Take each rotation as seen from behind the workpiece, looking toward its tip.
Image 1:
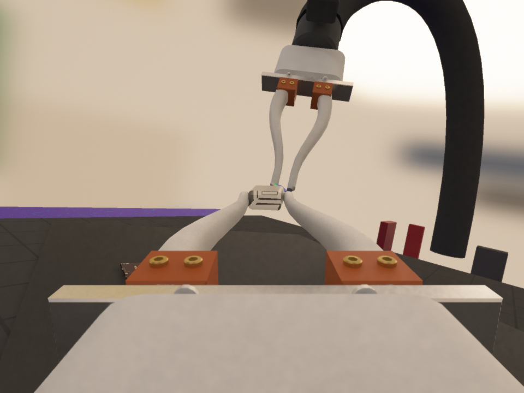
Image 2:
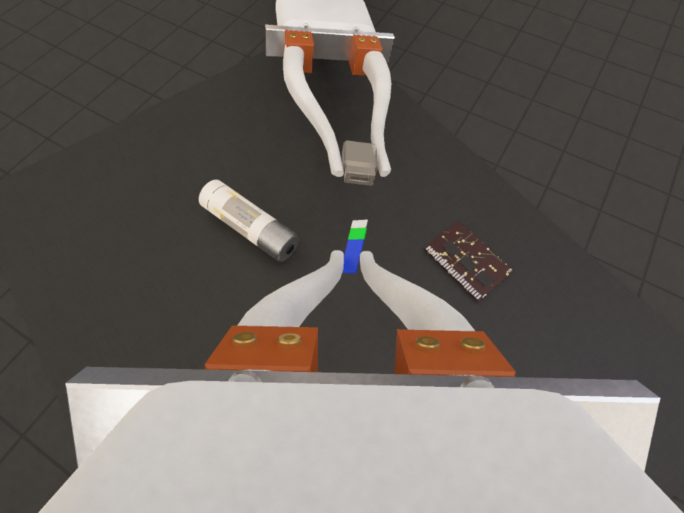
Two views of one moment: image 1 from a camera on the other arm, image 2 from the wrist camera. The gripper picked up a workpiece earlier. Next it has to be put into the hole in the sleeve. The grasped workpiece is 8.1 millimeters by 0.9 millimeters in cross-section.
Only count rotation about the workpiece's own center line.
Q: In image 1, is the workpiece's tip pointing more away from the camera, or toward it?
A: Toward
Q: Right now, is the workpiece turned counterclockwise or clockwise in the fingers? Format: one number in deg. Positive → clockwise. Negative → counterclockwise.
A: -30.4
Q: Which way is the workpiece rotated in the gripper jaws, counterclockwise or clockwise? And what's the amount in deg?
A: Counterclockwise, 30.4°
